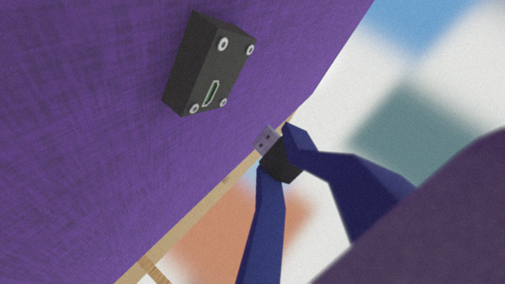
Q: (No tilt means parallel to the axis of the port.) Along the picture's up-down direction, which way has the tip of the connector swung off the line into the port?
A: Upward
